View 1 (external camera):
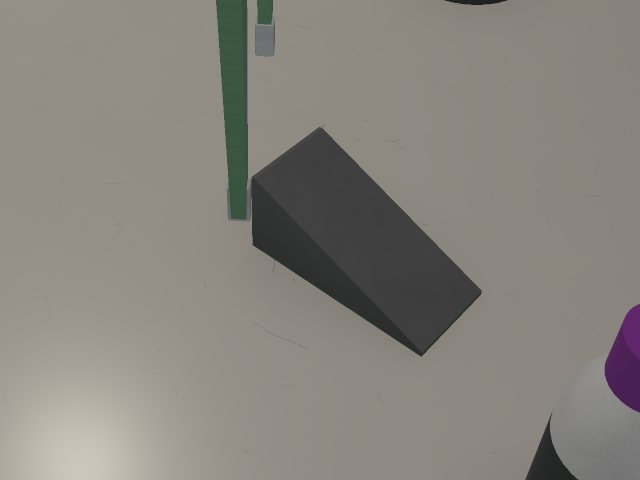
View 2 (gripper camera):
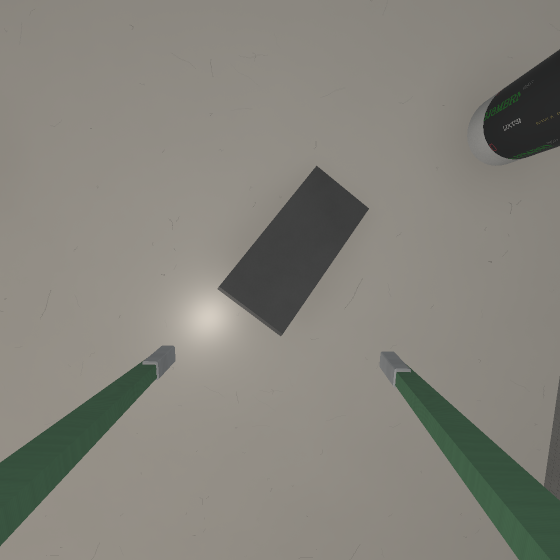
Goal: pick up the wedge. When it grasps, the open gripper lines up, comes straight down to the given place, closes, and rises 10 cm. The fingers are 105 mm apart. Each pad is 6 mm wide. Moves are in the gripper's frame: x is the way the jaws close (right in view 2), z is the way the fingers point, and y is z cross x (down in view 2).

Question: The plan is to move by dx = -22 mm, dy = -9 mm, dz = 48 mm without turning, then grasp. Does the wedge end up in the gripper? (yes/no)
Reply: no

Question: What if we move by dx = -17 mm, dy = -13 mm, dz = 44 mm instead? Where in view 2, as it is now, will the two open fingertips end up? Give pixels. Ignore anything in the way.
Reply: [178, 306] and [331, 310]

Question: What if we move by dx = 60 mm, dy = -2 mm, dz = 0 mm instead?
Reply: [291, 353] and [502, 359]

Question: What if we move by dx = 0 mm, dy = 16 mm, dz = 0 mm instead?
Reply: [176, 381] and [376, 387]

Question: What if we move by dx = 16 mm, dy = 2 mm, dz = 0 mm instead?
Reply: [205, 358] and [410, 364]
